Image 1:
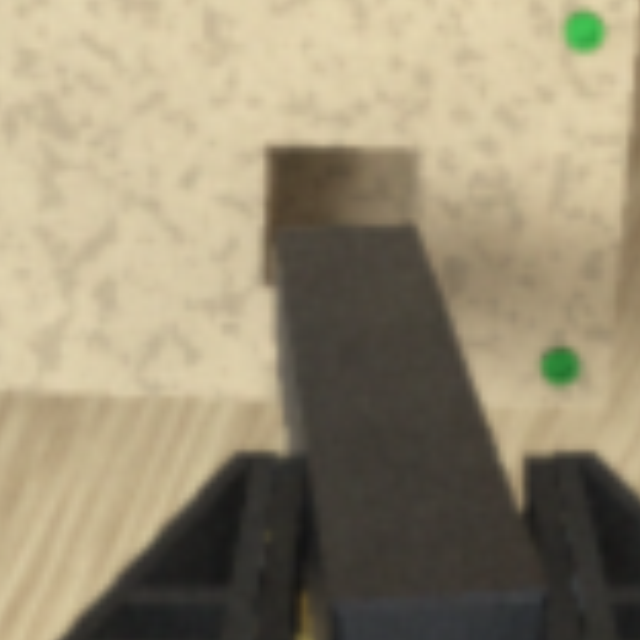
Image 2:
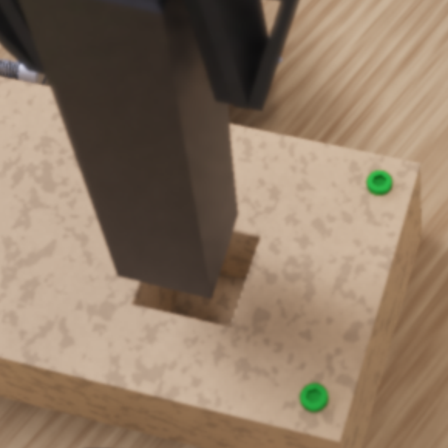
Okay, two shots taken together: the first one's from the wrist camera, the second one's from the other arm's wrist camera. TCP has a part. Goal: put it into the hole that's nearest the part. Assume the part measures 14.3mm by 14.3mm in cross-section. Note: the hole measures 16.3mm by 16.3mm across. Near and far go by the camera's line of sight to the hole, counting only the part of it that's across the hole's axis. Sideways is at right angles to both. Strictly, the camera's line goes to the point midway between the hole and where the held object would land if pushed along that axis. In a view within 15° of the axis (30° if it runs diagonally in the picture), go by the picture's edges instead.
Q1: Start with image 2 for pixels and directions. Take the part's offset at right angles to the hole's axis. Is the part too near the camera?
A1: Yes
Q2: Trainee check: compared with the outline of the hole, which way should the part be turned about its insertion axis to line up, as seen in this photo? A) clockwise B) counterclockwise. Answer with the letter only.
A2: A
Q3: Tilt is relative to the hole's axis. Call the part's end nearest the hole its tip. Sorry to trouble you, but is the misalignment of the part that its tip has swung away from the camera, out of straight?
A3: Yes
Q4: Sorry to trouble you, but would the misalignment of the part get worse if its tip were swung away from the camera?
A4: Yes
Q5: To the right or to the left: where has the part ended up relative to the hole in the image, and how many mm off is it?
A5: To the left, 1 mm
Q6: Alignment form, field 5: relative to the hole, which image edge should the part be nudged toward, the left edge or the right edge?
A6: Right edge
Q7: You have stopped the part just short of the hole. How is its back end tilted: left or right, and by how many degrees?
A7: Right, 5°
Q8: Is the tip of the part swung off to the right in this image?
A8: No.
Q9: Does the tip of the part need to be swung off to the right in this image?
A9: Yes.
